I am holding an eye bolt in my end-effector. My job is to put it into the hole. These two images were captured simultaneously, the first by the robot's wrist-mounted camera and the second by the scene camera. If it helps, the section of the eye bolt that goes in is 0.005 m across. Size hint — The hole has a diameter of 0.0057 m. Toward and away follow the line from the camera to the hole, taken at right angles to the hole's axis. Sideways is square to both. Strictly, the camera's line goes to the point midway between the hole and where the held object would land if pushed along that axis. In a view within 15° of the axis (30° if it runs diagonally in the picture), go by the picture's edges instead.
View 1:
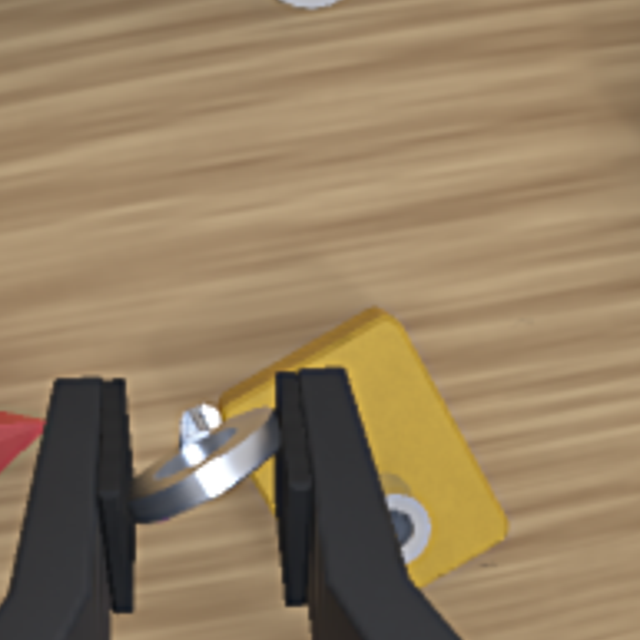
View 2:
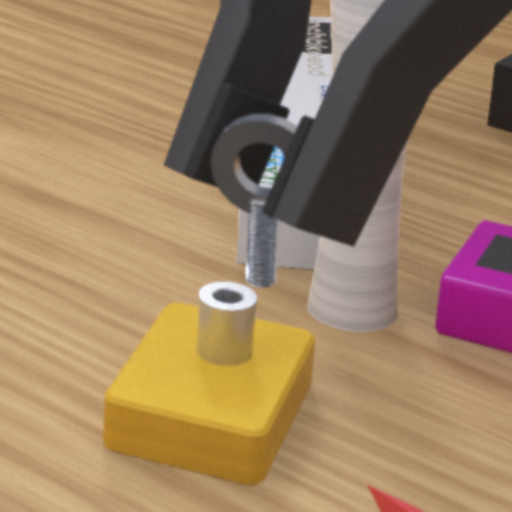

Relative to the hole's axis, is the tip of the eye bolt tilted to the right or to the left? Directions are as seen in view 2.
Right
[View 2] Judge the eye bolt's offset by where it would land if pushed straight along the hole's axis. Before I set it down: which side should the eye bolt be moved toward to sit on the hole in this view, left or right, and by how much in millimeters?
Left, 5.6 millimeters
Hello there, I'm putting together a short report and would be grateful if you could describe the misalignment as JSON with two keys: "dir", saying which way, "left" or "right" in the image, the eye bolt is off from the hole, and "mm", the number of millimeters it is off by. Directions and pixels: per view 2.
{"dir": "right", "mm": 5.6}
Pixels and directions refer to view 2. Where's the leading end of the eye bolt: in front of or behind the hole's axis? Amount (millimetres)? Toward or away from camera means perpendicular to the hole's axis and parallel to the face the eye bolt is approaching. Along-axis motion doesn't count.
33.7 mm in front
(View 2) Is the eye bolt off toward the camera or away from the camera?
toward the camera
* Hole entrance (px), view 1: [393, 530]
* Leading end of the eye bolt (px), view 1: [201, 426]
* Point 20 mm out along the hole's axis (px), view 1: [420, 579]
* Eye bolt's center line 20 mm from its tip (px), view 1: [203, 461]
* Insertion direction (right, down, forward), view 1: [-0.01, -0.12, 0.99]
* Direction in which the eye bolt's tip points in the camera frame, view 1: [-0.01, -0.07, 1.00]
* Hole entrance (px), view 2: [227, 295]
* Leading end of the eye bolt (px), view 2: [260, 281]
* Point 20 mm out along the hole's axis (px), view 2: [234, 201]
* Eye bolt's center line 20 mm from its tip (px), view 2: [264, 175]
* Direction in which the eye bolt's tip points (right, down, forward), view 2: [0.05, 0.92, 0.40]
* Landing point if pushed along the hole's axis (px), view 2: [252, 392]
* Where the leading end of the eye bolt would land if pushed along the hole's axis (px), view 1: [199, 390]
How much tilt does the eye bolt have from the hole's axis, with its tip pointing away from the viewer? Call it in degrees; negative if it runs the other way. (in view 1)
2.3
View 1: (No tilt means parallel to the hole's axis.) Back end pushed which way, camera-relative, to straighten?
Away from the camera.
